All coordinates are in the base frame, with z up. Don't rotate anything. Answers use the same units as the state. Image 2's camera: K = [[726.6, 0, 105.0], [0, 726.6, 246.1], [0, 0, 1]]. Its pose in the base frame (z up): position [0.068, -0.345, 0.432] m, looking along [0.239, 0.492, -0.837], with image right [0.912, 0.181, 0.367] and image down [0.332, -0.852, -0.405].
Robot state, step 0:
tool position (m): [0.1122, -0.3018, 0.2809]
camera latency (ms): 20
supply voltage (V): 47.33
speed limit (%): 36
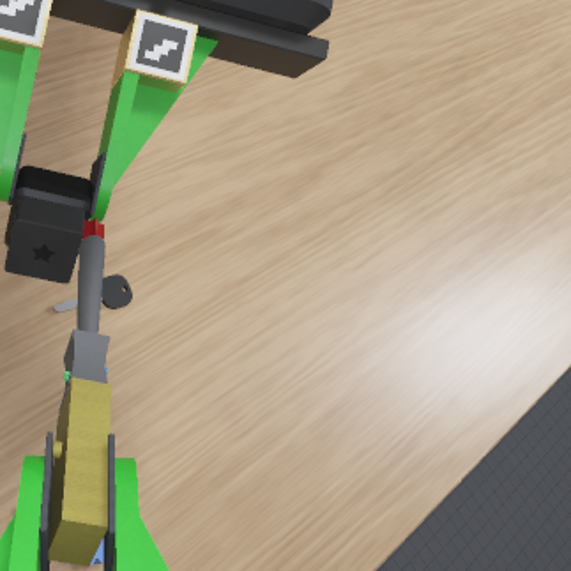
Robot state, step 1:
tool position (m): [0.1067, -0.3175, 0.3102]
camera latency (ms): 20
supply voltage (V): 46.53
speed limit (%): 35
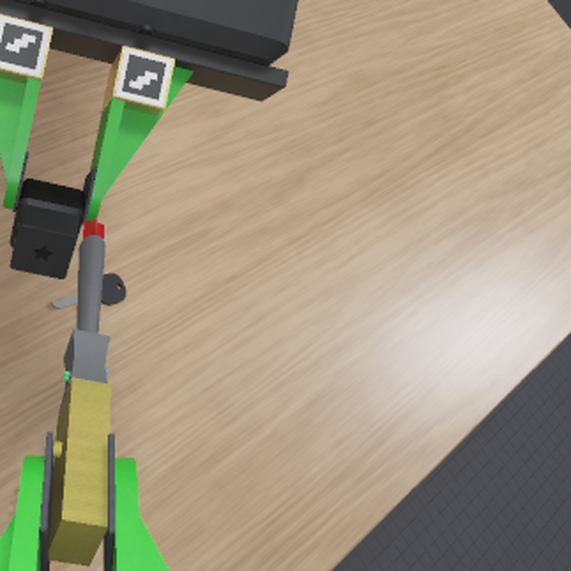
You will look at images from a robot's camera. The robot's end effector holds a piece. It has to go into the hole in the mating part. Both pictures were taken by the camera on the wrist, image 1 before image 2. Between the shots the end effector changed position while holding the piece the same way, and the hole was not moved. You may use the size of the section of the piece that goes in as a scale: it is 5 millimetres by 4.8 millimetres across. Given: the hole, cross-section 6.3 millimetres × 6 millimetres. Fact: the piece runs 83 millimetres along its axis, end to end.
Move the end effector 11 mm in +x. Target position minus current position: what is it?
[0.0110, 0.0000, 0.0000]

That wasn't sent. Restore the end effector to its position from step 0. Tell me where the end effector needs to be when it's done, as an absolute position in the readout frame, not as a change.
[0.1122, -0.3018, 0.2809]
